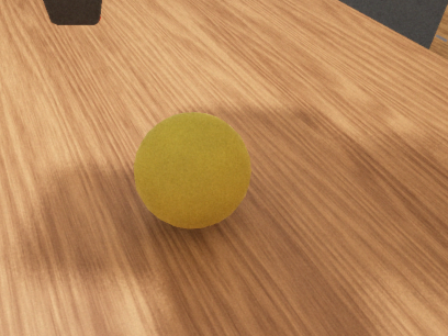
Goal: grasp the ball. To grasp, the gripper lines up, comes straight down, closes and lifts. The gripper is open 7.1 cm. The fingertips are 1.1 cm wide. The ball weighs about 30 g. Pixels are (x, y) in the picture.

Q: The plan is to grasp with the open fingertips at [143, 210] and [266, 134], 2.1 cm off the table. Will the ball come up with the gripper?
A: Yes.
